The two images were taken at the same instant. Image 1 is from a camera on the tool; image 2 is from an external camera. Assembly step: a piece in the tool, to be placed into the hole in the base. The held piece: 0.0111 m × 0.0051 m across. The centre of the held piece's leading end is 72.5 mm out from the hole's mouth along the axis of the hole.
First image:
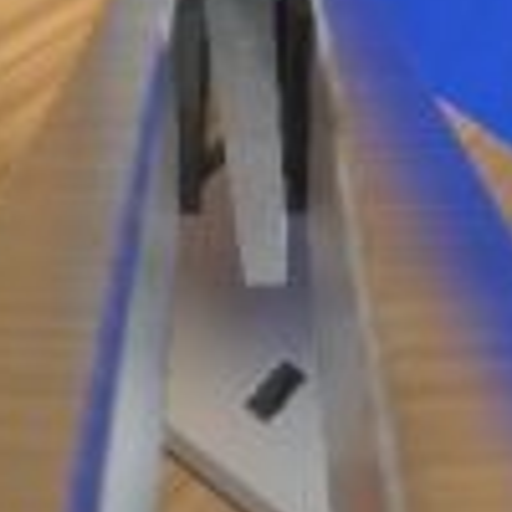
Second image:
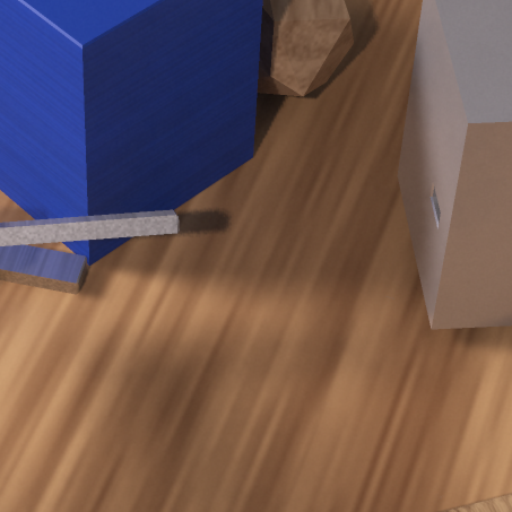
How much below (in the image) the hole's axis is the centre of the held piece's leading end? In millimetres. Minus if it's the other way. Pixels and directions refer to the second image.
1.4
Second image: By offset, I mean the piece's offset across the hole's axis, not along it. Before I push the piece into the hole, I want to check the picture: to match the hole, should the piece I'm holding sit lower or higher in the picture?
higher
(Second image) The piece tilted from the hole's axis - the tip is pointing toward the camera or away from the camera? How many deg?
away, 1°
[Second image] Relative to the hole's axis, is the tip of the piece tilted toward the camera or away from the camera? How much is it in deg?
away, 1°
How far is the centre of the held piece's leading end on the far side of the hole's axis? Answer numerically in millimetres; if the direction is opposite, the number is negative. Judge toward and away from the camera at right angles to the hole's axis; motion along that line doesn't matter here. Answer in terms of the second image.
1.1
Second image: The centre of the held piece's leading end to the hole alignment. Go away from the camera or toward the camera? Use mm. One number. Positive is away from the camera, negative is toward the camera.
-1.1
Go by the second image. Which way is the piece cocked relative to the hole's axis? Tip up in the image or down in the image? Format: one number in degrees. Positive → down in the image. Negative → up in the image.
-2
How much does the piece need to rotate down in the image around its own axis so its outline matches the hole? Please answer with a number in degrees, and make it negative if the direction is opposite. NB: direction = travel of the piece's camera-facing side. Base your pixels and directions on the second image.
39
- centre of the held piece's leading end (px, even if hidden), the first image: (266, 242)
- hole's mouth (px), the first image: (275, 389)
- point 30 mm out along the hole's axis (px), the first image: (276, 342)
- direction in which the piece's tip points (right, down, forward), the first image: [0.04, 0.50, 0.86]
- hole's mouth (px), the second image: (435, 204)
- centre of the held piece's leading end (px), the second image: (177, 221)
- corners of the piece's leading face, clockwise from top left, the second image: (175, 212), (178, 216), (179, 230), (176, 225)
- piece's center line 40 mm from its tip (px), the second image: (34, 231)
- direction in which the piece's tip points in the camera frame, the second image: [1.00, -0.07, 0.07]
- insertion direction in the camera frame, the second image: [1.00, -0.04, 0.04]
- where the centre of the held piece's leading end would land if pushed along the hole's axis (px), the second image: (434, 209)
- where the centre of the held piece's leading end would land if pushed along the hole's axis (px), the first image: (266, 384)
